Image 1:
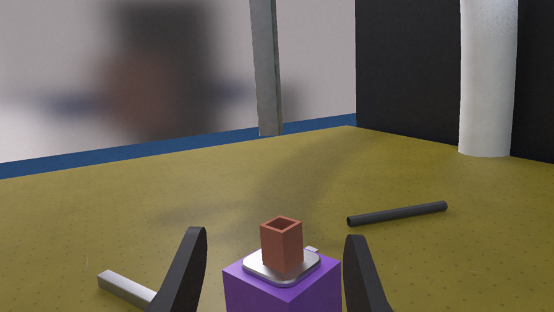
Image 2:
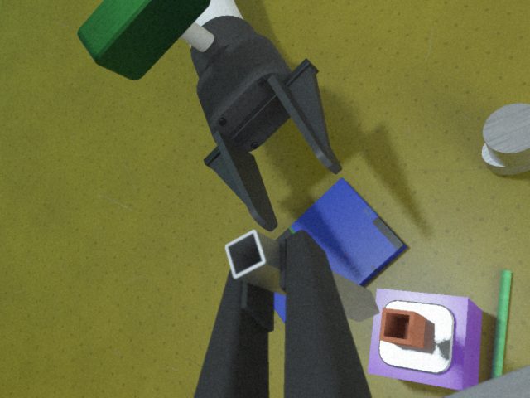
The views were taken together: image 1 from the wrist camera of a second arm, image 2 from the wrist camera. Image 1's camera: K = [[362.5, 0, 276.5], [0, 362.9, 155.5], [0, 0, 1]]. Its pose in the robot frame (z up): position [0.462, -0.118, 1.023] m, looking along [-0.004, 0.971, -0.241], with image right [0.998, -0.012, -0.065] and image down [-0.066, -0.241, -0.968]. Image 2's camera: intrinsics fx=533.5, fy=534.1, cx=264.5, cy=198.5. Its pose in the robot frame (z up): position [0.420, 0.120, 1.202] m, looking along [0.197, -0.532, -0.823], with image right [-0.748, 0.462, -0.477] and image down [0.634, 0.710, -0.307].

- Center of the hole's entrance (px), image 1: [280, 223]
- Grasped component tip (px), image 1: [271, 133]
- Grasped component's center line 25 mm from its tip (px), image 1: [267, 80]
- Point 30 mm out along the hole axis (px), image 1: [276, 167]
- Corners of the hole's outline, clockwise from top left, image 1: [265, 224], [279, 217], [296, 222], [281, 230]
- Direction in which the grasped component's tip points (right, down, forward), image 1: [0.06, 0.97, 0.25]
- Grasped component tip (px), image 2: [364, 306]
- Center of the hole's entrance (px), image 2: [396, 325]
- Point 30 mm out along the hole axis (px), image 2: [377, 318]
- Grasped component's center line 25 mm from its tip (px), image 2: [341, 296]
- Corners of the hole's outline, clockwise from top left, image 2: [386, 312], [409, 315], [407, 339], [383, 336]
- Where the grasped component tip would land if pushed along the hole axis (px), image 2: [396, 320]
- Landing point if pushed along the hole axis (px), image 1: [277, 225]
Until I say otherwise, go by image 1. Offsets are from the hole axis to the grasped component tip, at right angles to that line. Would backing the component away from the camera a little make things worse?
No
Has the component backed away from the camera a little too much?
No
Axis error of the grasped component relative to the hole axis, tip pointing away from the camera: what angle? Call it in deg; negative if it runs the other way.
0
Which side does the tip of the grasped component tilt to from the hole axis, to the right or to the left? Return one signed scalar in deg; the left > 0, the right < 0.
0
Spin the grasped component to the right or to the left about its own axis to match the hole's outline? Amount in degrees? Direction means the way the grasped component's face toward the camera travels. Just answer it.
30 degrees left
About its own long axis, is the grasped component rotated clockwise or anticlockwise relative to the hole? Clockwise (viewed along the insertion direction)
Anticlockwise
